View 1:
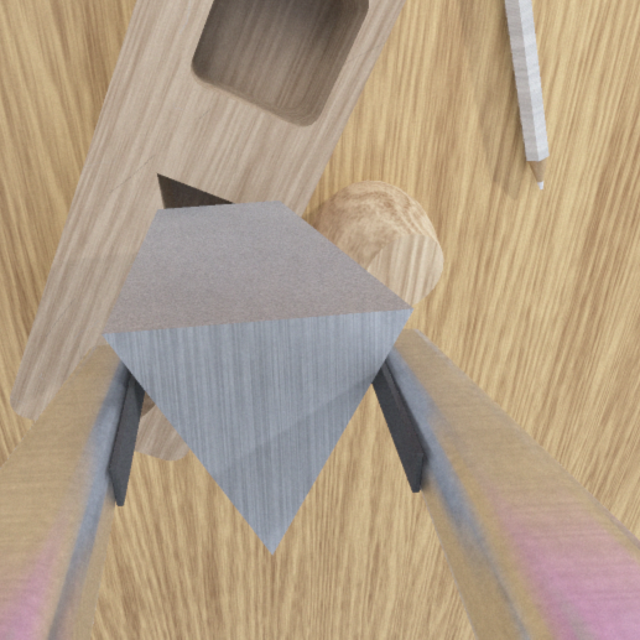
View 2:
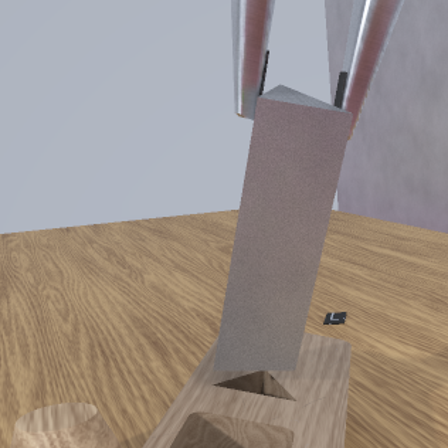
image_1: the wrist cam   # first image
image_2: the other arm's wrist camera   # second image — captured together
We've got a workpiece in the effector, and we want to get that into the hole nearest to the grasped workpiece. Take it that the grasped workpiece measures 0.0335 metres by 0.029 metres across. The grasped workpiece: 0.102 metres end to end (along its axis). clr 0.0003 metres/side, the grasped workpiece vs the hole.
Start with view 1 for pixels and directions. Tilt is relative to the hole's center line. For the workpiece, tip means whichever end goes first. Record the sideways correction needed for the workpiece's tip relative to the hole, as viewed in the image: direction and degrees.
Right, 2°
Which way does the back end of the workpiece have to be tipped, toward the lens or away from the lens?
Away from the lens
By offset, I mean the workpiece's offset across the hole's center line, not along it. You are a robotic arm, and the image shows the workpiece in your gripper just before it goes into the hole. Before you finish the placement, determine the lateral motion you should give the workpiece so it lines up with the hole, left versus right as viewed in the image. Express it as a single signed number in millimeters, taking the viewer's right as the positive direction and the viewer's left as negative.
-6 mm
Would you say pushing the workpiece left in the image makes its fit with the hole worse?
No
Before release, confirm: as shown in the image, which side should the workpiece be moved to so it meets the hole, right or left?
Left
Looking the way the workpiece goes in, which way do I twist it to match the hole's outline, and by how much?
Clockwise, 26°
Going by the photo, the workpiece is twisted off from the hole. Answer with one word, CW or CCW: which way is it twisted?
CCW
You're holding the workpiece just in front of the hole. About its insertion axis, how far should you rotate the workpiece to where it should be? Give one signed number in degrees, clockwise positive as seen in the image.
+26°
